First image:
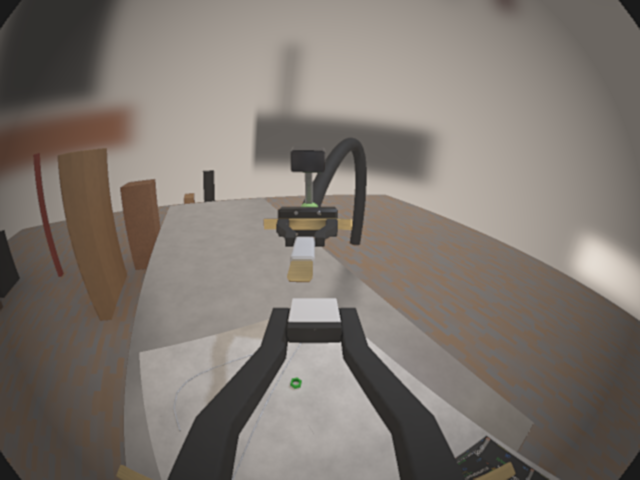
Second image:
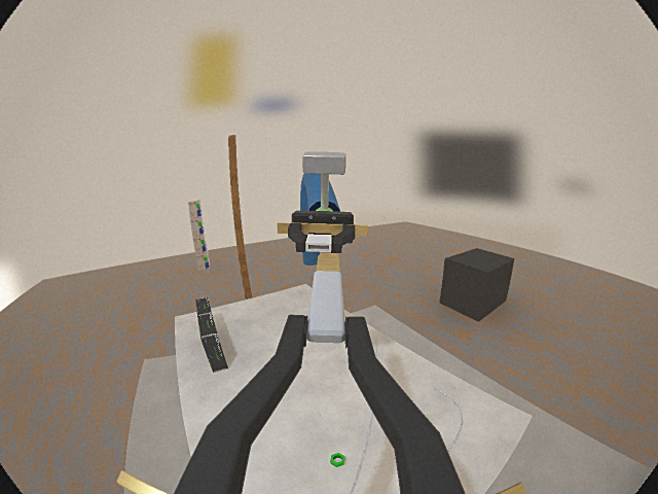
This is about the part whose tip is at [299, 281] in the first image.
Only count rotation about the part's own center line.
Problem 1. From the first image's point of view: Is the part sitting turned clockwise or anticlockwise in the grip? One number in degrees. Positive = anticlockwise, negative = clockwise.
0

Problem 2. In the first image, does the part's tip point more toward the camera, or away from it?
toward
